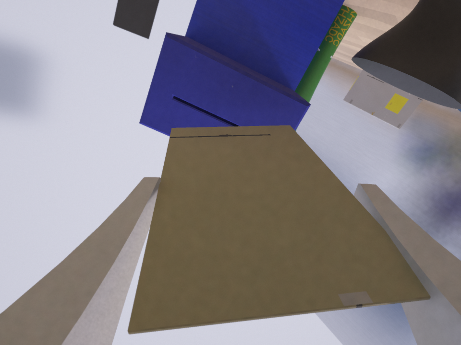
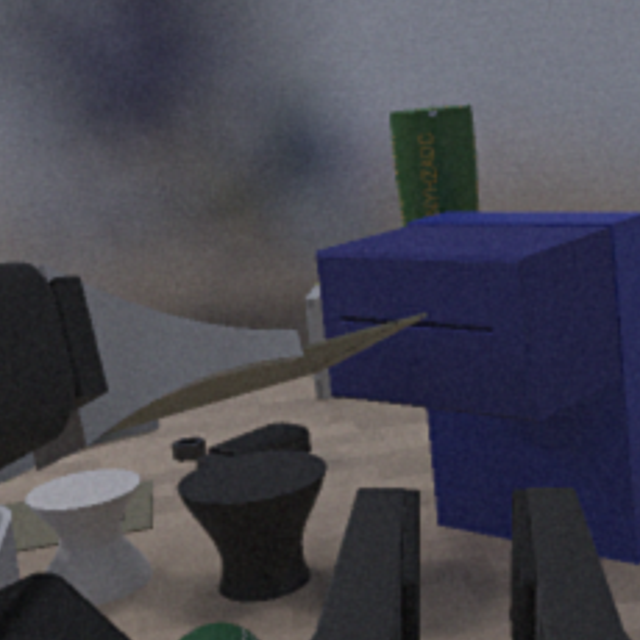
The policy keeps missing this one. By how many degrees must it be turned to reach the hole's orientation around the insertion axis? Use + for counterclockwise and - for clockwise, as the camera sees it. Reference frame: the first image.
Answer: -24°
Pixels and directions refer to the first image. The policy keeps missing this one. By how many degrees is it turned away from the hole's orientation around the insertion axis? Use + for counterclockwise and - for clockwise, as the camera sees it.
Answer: 24°
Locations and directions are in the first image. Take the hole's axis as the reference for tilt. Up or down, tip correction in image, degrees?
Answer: Down 5°
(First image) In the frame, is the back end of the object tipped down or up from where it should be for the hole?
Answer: down
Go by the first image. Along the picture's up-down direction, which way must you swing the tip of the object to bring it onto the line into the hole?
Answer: Downward
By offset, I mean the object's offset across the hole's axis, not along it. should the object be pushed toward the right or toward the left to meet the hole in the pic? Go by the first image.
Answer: toward the left
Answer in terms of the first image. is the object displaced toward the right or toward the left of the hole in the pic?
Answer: toward the right
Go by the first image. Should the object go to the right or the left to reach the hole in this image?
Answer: The left
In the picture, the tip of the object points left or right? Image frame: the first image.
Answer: left
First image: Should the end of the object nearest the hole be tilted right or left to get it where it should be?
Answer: right
